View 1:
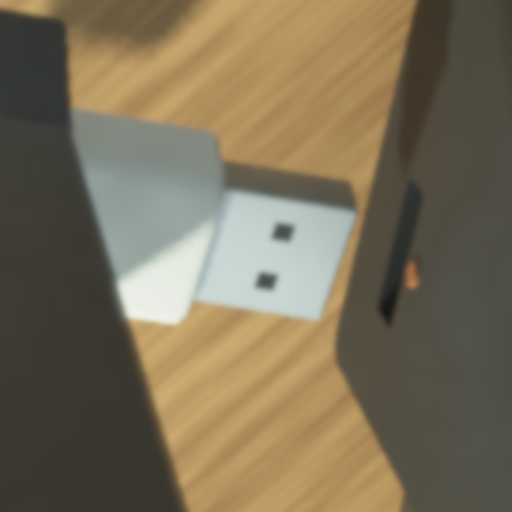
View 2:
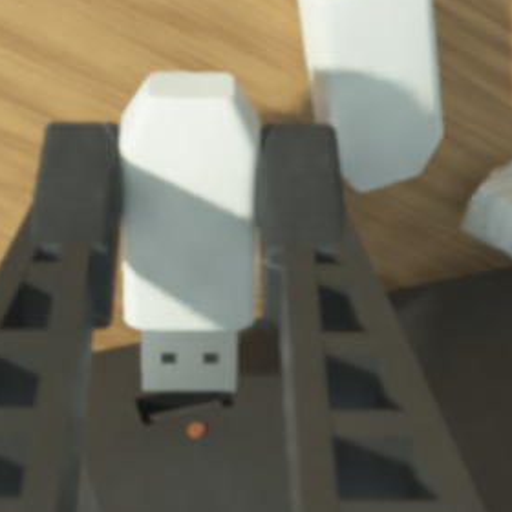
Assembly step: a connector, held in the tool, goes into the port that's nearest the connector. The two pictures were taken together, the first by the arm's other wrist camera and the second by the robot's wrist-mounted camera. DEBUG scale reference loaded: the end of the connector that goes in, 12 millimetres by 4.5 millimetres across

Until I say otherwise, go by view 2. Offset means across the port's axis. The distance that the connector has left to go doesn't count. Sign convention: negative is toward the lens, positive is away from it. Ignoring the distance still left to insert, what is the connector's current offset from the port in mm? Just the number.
-2
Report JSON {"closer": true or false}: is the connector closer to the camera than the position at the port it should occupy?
{"closer": true}
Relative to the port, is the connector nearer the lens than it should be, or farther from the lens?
Nearer
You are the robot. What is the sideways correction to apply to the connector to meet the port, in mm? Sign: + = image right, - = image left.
-1 mm
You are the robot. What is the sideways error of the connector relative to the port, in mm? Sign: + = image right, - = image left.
+1 mm
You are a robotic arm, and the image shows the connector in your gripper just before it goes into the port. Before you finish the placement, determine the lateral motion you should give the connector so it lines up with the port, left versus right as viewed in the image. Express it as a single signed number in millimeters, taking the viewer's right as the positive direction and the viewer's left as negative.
-1 mm
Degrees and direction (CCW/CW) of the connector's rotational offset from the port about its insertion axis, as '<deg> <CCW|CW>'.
17 CW
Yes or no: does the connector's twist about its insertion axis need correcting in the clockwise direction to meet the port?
No
